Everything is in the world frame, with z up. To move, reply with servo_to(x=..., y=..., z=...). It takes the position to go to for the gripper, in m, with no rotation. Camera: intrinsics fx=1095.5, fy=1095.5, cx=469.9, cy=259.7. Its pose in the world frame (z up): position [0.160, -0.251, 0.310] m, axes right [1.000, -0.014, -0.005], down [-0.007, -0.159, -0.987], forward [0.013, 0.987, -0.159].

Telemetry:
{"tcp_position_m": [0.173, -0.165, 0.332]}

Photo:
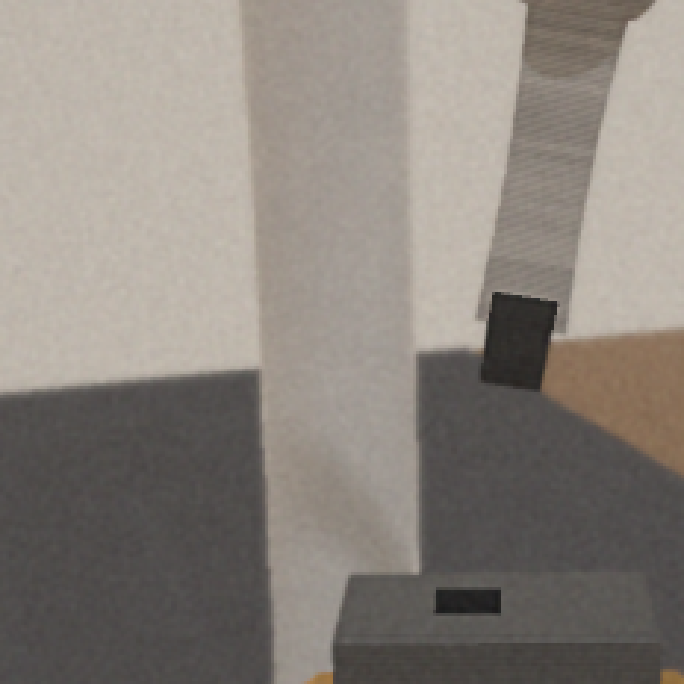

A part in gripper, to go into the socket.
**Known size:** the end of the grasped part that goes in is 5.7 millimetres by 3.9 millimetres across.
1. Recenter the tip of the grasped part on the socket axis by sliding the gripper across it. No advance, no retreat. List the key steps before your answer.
Now at [0.173, -0.165, 0.332]
Move by [-0.004, 0.000, 0.000]
x: 0.173 - 0.004 = 0.169
y: -0.165 + 0.000 = -0.165
z: 0.332 + 0.000 = 0.332
Answer: servo_to(x=0.169, y=-0.165, z=0.332)

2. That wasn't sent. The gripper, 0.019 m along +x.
servo_to(x=0.192, y=-0.165, z=0.332)
